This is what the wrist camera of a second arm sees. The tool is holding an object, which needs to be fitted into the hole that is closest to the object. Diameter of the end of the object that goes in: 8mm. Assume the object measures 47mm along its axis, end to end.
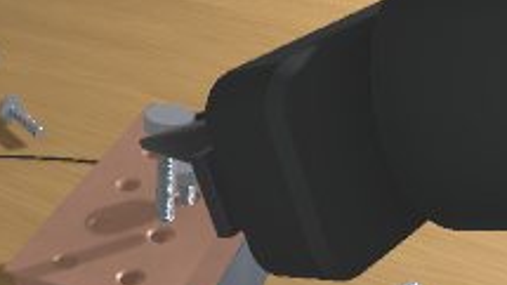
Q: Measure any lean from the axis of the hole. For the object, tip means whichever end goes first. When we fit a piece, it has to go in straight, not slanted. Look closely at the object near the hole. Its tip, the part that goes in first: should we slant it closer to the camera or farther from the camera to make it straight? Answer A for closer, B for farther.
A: B

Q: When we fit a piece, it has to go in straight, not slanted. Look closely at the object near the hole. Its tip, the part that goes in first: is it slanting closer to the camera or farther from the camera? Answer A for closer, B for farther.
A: A

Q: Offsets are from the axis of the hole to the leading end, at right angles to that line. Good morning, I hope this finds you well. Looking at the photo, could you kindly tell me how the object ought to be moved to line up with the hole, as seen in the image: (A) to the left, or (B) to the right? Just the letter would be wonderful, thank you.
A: A

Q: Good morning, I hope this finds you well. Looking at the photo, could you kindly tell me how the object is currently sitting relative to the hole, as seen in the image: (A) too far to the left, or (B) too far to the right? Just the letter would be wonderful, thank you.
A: B

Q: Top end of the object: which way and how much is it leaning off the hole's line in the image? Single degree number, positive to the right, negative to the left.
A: 5°

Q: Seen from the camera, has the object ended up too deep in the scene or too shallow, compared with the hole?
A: Too deep
